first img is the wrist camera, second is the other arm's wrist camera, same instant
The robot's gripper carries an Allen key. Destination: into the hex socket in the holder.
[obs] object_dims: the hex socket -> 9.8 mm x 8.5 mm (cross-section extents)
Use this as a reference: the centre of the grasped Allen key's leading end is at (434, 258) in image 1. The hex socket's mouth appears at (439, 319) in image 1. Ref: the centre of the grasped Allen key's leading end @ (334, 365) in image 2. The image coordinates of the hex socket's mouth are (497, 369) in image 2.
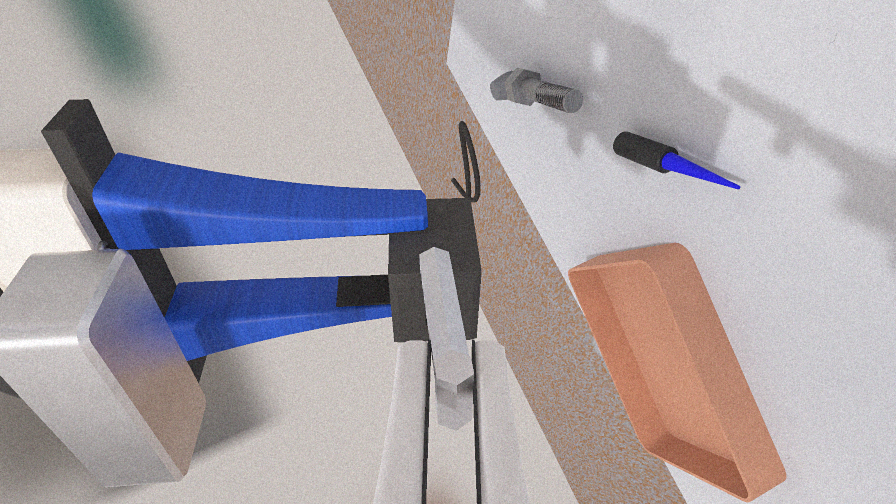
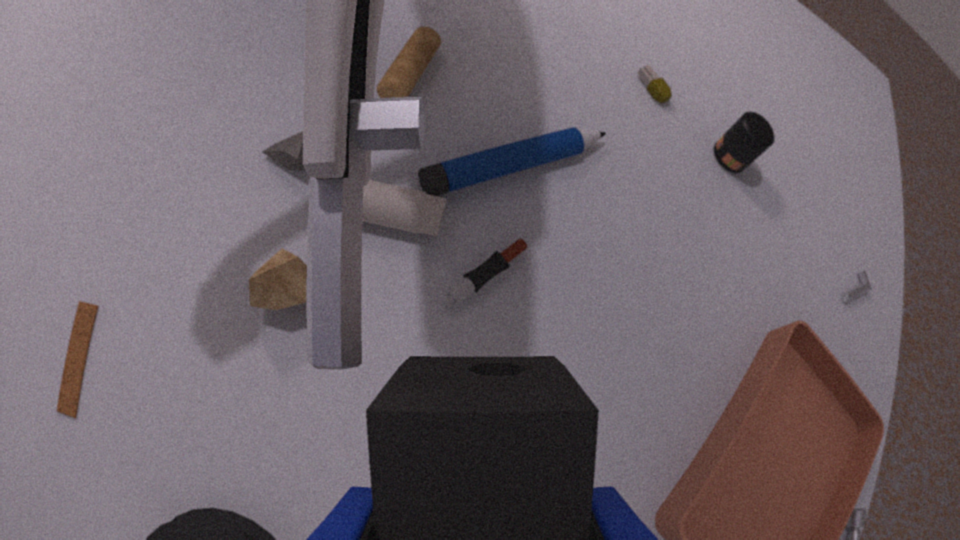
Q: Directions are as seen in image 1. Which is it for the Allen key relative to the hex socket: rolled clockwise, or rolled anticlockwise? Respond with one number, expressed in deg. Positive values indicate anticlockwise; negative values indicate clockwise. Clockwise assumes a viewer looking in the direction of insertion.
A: 1
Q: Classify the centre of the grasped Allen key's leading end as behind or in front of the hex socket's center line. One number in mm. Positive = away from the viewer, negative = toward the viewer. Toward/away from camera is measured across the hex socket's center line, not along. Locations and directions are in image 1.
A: -26
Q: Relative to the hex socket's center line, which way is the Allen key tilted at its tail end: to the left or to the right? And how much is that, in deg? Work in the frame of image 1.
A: Right, 4°
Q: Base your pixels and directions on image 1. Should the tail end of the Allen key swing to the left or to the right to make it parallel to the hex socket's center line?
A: Left
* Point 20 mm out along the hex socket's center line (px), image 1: (443, 374)
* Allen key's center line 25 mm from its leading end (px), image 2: (335, 208)
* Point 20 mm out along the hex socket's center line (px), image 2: (497, 241)
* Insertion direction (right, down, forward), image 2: [0.00, 1.00, 0.02]
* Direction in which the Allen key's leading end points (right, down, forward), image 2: [0.00, 1.00, -0.04]
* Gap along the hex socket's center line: 0 mm
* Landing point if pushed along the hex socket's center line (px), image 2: (334, 368)
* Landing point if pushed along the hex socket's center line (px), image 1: (433, 257)
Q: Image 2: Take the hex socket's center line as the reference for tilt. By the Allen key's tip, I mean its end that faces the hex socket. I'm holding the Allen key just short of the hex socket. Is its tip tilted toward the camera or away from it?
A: Toward the camera.
